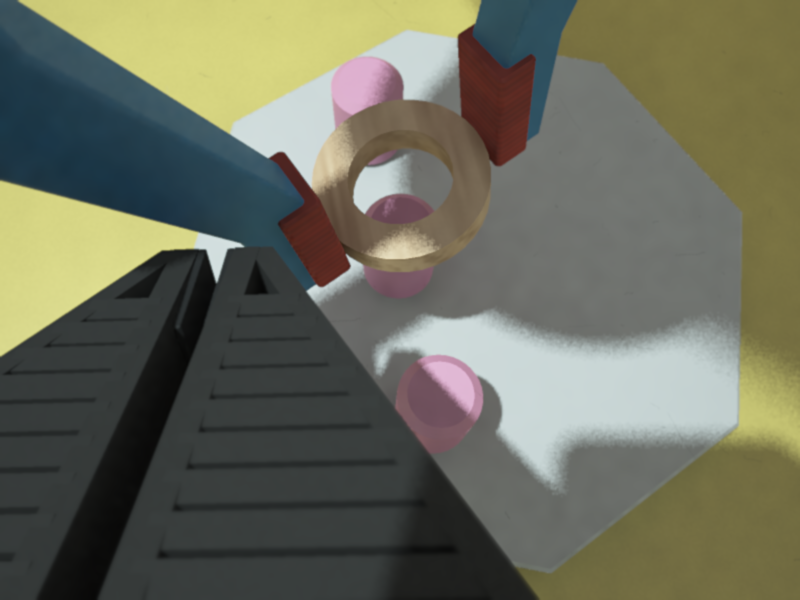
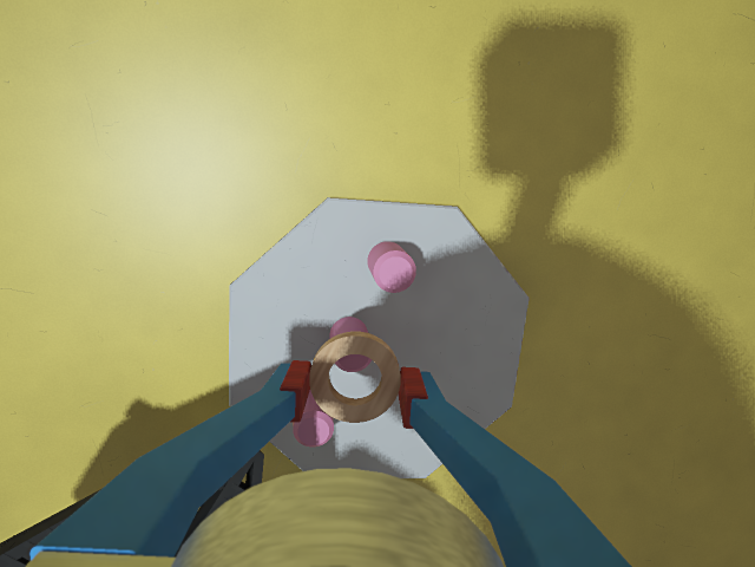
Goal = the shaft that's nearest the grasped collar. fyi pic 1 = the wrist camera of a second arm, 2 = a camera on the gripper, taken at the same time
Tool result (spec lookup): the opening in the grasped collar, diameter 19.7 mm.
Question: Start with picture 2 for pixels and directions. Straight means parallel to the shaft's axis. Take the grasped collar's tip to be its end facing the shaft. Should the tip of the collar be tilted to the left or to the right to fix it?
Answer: The tip should be tilted to the left.
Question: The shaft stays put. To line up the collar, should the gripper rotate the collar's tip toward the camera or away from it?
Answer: Rotate the tip 6° toward the camera.
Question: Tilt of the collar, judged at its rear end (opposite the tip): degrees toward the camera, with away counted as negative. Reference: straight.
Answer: 6°
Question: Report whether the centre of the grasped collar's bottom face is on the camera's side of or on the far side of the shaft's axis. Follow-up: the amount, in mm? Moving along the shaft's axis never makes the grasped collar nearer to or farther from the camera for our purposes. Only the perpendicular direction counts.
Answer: far side, 1 mm
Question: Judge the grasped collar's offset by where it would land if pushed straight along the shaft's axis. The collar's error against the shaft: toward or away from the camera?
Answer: Away
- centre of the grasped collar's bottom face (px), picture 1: (403, 192)
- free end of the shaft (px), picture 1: (401, 224)
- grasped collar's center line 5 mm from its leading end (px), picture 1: (401, 180)
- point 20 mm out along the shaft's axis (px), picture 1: (404, 177)
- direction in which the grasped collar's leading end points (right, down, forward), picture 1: [0.11, 0.33, 0.94]
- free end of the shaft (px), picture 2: (353, 354)
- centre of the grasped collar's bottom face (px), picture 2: (355, 373)
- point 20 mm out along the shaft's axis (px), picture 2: (358, 376)
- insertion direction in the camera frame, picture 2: [-0.13, -0.25, 0.96]
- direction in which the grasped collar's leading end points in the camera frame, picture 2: [-0.02, -0.17, 0.98]
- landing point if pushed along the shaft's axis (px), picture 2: (351, 356)
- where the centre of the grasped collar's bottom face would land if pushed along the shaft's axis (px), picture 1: (401, 229)
